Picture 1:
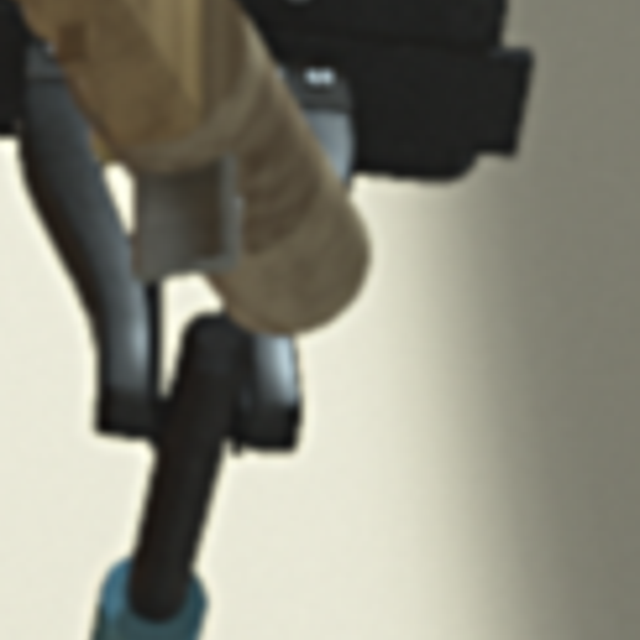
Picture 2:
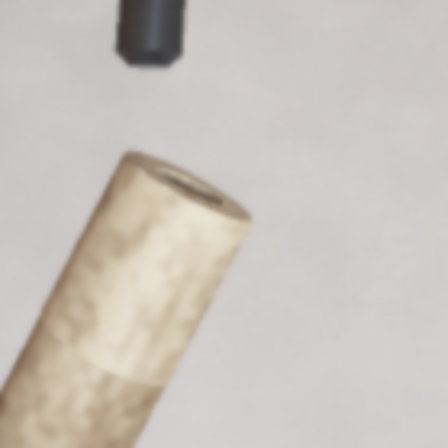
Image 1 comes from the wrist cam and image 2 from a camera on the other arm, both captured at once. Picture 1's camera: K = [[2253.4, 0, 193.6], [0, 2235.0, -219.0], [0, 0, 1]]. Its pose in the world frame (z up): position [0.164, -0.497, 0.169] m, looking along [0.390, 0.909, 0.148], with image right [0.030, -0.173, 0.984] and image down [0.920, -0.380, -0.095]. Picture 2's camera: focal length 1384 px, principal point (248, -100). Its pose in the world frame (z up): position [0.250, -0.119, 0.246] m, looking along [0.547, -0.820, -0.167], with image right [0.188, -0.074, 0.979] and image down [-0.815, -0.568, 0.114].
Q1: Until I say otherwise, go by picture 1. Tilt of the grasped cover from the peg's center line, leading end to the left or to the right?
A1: Right
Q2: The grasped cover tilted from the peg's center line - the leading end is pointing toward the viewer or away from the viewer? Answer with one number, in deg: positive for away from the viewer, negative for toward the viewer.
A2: 17
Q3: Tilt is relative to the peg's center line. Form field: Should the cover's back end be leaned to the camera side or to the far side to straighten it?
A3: The back end should be leaned 17° to the far side.
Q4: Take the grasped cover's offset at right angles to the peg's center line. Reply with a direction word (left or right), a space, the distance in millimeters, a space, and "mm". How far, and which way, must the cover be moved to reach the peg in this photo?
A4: left 6.1 mm
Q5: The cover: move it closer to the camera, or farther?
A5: Closer
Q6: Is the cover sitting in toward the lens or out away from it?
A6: out
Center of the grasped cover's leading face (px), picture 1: (292, 259)
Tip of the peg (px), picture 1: (218, 333)
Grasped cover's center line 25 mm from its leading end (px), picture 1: (231, 167)
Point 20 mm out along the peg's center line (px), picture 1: (242, 233)
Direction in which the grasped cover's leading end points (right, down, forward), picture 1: [0.29, 0.56, 0.78]
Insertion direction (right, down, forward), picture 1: [-0.13, 0.73, 0.67]
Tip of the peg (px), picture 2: (147, 66)
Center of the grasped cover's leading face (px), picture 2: (189, 185)
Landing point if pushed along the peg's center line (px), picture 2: (196, 69)
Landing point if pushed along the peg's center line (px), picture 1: (272, 332)
